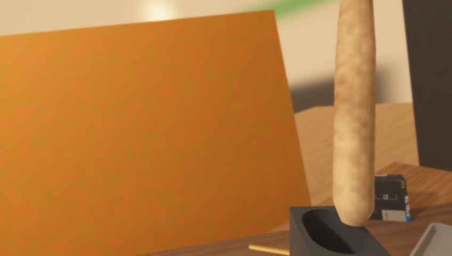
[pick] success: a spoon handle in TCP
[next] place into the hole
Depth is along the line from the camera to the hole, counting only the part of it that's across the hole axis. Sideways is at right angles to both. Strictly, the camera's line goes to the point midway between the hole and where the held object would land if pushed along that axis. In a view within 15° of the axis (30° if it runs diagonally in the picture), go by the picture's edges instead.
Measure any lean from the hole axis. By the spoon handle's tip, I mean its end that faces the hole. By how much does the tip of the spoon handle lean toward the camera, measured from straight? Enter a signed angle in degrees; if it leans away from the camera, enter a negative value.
12°

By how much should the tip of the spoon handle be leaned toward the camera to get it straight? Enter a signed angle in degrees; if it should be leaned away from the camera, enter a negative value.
-12°

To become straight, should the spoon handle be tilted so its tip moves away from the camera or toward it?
It should be tilted so its tip moves away from the camera.

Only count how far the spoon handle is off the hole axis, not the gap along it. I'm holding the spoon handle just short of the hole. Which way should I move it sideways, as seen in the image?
Left.

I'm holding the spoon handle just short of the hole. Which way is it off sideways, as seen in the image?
Right.

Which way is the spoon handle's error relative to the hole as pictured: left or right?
Right

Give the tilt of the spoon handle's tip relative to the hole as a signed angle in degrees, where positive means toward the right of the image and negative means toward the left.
+2°

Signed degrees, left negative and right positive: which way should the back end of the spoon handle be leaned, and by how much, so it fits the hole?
+2°

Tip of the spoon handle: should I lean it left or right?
Left.
